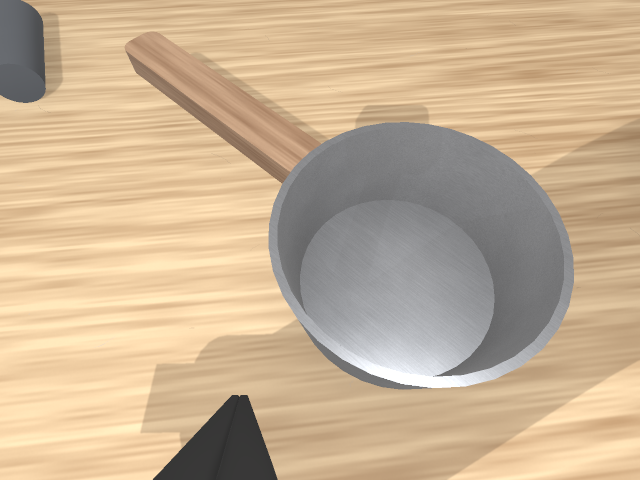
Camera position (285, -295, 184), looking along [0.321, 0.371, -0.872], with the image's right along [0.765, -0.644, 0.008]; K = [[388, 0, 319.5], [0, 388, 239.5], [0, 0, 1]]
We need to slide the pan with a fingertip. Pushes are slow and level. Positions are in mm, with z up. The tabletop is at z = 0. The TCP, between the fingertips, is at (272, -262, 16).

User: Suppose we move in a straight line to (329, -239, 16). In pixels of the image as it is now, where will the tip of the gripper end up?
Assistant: (313, 282)

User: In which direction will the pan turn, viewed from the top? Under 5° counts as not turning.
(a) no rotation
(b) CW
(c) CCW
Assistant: b
